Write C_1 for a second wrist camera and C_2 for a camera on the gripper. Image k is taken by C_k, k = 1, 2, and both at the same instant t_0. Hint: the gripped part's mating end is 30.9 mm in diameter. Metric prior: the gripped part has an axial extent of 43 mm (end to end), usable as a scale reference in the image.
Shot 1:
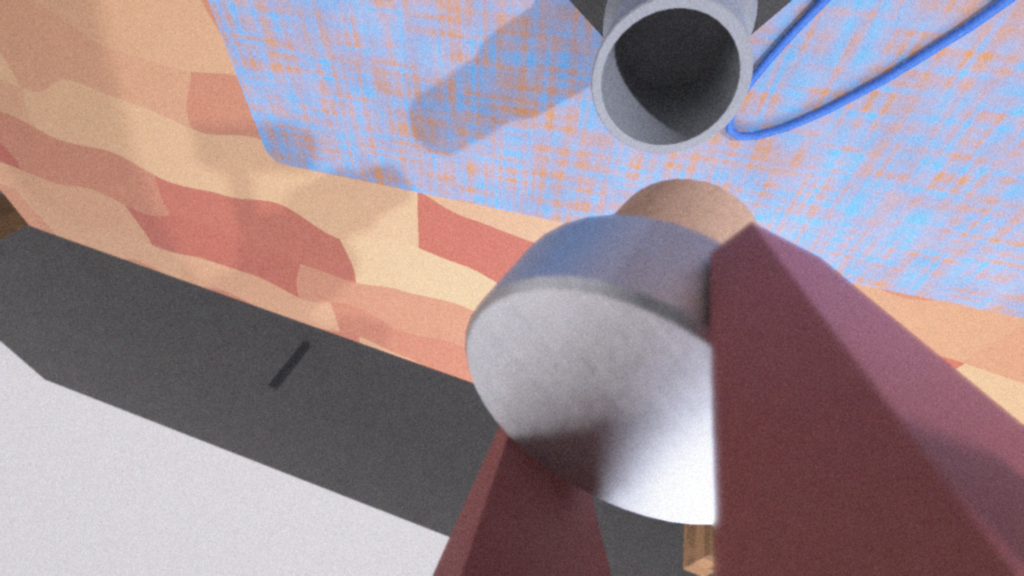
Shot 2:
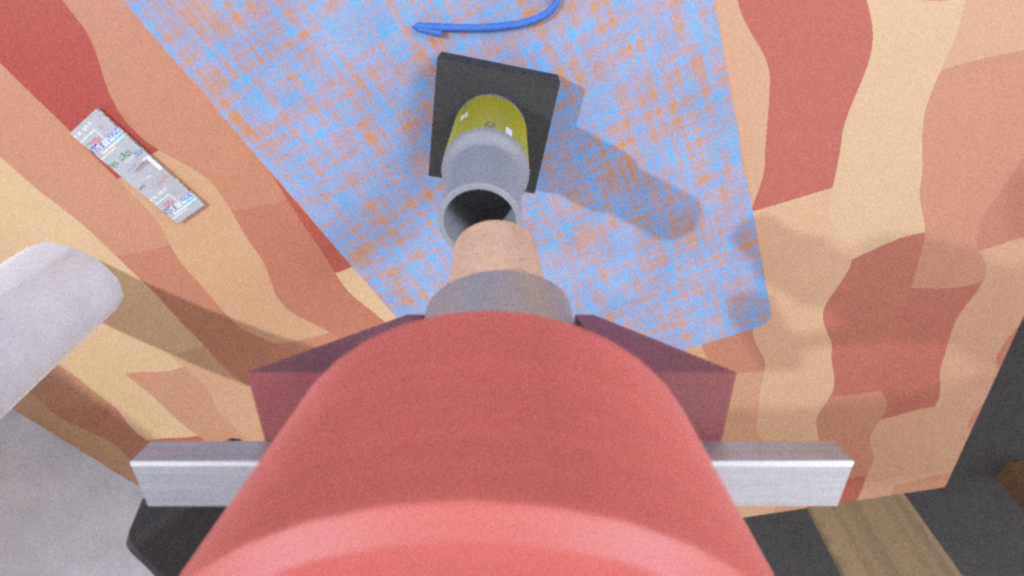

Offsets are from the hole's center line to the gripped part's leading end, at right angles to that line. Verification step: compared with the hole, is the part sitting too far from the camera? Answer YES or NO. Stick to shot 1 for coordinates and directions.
YES
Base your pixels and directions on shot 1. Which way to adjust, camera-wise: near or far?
Near.
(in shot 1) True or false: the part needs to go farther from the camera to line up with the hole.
False
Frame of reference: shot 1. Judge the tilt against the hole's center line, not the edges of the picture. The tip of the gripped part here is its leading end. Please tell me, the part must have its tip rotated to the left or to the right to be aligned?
To the left.
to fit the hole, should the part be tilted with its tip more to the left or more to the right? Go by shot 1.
left
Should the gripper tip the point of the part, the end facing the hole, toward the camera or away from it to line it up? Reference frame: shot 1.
Toward the camera
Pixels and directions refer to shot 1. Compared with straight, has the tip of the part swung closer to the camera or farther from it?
farther
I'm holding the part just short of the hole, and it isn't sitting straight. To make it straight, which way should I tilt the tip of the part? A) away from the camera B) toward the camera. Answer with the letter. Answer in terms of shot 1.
B
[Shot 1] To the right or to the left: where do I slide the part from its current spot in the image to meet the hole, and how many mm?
To the left, 6.1 mm
